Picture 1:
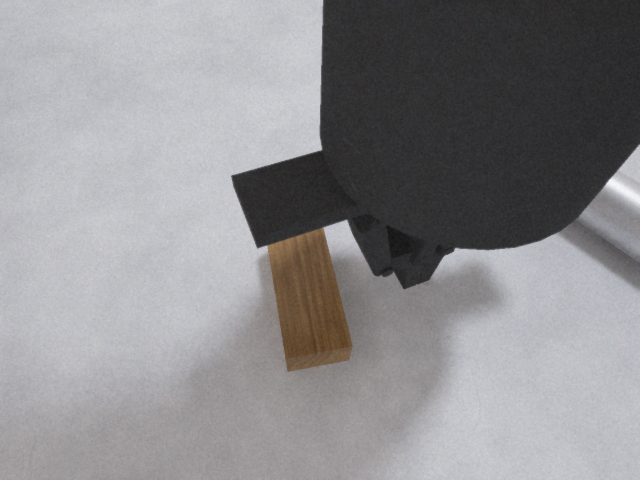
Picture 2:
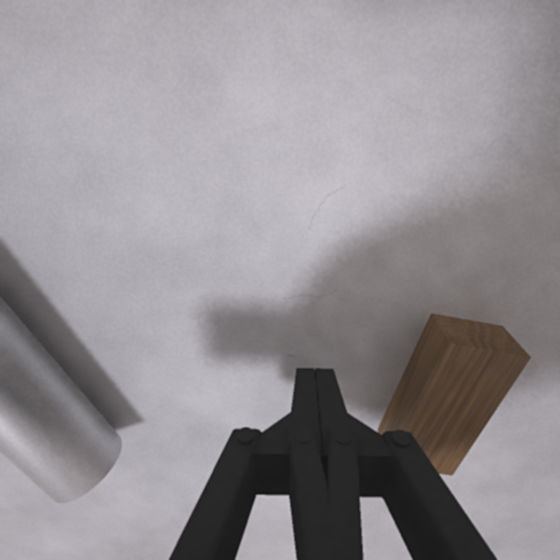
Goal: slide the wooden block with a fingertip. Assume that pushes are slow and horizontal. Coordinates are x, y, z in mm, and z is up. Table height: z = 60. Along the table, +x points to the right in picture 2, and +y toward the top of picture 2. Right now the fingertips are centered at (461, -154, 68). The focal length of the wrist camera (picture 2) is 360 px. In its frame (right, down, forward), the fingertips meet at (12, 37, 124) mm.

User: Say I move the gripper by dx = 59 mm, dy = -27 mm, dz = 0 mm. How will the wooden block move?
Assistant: It slides, and turns counterclockwise by about 55° (seen from above).

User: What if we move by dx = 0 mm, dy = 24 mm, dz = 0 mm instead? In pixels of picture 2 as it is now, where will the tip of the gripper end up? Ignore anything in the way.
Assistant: (317, 330)
